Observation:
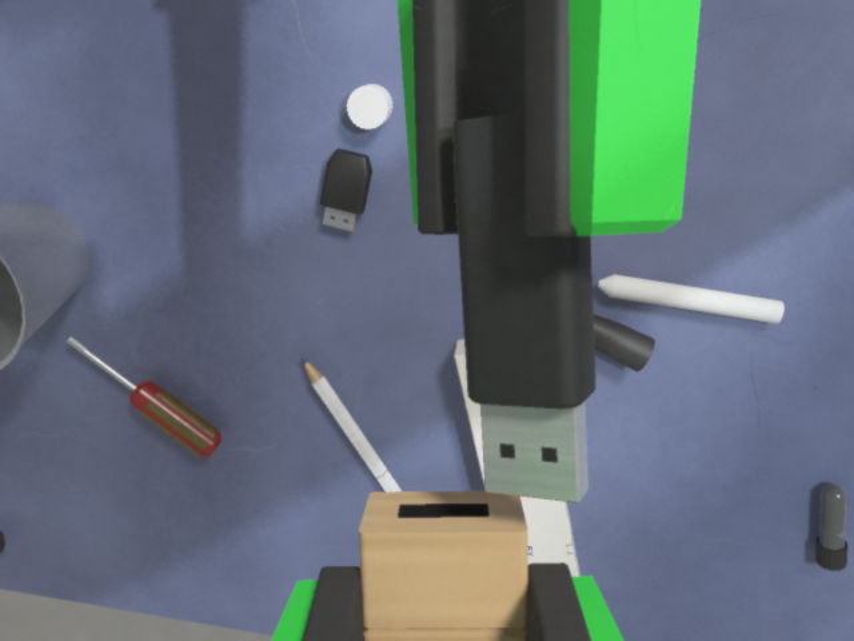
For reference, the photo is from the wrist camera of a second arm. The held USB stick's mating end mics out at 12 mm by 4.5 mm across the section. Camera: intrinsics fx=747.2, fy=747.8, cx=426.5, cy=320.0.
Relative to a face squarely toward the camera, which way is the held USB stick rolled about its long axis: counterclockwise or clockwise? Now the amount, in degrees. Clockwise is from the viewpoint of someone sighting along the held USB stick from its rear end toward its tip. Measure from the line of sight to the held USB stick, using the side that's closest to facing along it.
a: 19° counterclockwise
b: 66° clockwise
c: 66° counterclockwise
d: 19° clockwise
d
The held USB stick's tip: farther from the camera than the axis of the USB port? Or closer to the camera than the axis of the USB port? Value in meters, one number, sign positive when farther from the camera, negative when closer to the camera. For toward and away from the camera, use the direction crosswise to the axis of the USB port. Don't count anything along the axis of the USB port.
-0.008
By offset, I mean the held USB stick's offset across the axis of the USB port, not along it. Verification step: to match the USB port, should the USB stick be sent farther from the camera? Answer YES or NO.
YES
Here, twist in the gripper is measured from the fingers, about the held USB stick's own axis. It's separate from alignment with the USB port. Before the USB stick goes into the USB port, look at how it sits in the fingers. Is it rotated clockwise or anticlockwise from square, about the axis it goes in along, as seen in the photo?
It's rotated anticlockwise from square.
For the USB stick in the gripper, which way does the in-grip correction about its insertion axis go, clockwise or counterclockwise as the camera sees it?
clockwise
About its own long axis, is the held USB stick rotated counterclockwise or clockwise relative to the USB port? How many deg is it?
25° clockwise
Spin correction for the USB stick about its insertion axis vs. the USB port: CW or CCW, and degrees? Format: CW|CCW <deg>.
CCW 25
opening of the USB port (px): [443, 510]
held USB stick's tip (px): [536, 491]
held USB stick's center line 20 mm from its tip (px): [528, 331]
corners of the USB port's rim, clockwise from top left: [399, 504], [488, 503], [489, 517], [396, 518]
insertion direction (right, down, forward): [0.02, 0.99, 0.14]
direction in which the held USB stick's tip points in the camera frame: [0.07, 0.99, 0.14]
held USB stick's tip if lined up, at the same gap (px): [442, 468]
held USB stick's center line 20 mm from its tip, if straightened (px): [535, 331]
